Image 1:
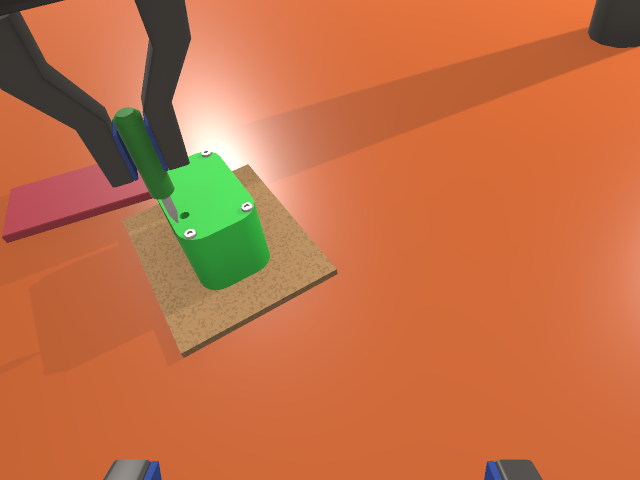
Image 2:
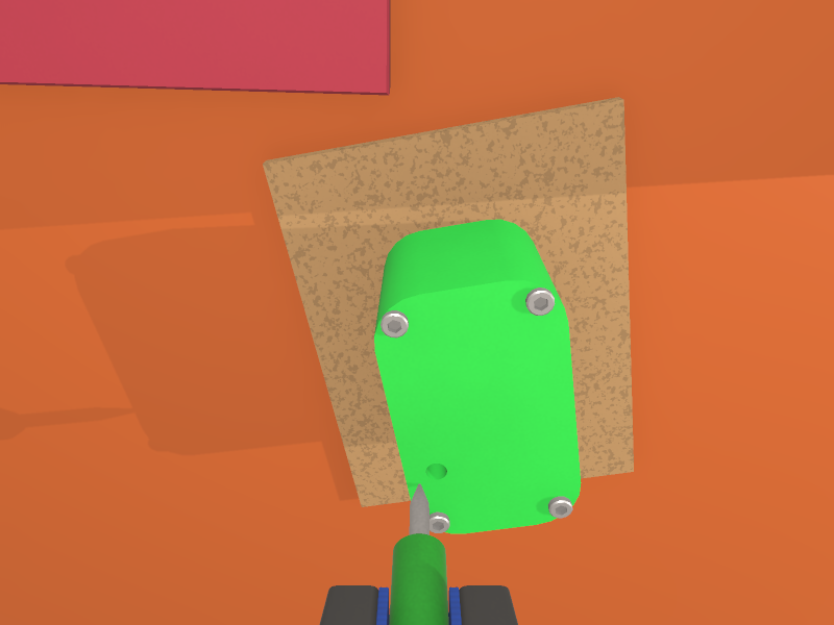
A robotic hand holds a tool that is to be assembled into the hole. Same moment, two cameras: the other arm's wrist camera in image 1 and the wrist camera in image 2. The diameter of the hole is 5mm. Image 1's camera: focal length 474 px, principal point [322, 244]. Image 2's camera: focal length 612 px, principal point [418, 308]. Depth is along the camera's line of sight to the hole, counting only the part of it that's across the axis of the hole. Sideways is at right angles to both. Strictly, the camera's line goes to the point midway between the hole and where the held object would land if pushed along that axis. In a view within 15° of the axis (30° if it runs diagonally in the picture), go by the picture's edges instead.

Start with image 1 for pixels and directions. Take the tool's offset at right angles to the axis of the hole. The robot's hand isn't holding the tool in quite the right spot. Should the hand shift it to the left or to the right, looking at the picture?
It should shift it to the right.
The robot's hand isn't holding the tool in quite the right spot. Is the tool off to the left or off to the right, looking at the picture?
It's off to the left.
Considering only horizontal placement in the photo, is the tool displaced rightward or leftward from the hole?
It's displaced leftward.
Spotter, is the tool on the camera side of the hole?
Yes
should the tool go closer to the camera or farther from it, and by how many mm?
farther from the camera, 3.4 mm
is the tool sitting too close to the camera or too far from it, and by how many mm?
too close to the camera, 3.4 mm
